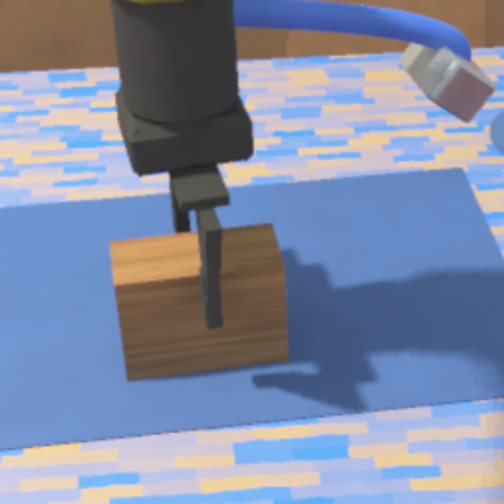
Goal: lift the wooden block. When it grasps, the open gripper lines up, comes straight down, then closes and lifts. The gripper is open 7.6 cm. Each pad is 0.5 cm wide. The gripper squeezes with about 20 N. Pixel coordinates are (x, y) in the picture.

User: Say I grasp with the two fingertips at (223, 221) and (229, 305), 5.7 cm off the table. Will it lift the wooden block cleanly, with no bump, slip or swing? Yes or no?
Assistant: Yes
